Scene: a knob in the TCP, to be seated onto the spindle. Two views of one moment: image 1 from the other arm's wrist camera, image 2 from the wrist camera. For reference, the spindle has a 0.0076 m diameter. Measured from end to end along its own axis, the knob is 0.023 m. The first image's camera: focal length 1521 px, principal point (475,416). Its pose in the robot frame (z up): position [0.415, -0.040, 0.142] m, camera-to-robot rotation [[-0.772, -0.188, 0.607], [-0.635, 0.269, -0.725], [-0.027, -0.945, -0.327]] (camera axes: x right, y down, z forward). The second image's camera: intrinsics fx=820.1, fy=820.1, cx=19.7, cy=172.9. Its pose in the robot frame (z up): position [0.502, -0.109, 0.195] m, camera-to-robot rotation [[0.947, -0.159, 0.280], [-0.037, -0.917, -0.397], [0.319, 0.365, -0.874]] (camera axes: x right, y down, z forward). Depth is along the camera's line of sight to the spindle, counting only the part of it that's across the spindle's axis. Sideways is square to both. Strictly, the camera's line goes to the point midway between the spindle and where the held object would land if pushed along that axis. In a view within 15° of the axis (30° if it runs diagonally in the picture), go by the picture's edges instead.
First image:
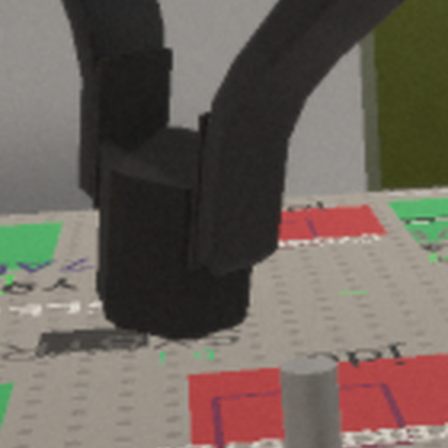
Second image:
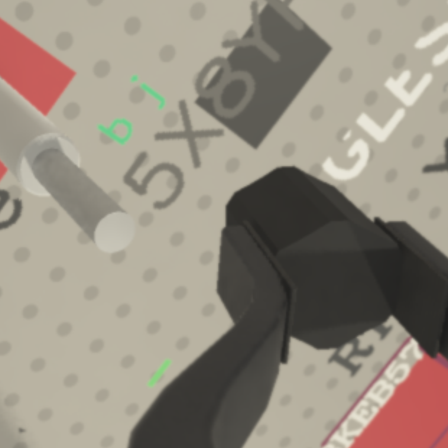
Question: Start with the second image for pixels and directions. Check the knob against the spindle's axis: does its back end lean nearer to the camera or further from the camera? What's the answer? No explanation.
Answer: Nearer

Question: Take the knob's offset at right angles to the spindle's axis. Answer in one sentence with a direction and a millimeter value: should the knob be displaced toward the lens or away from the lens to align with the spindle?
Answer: It should be displaced 24 mm toward the lens.

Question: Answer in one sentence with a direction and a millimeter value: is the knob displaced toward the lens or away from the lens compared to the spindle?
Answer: It is displaced 24 mm away from the lens.

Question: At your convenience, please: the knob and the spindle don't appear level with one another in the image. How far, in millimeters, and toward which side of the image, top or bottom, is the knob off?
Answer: Toward the top, 19 mm

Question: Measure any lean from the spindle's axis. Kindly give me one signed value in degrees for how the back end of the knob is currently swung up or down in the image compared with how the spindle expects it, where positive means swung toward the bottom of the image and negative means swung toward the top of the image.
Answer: +9°

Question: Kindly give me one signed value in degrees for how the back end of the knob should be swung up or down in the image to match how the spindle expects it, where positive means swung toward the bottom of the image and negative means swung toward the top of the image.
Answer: -9°
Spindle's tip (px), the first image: (308,365)
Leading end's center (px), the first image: (172,304)
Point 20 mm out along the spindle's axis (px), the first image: (298,215)
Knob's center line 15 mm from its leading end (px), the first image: (178,210)
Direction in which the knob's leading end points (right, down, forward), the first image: [-0.16, 0.85, 0.51]
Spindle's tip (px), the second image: (115,232)
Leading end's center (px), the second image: (281,223)
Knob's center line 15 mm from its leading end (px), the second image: (313,262)
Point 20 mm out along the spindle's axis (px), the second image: (172,291)
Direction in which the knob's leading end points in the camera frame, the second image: [-0.05, -0.36, 0.93]
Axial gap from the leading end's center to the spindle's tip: 3 mm
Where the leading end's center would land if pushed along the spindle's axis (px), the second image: (271,216)
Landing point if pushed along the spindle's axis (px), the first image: (173,325)

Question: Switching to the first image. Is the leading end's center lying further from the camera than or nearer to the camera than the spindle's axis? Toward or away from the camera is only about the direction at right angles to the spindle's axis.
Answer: Further

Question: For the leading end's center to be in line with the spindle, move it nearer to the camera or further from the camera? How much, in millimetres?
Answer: 25 mm nearer
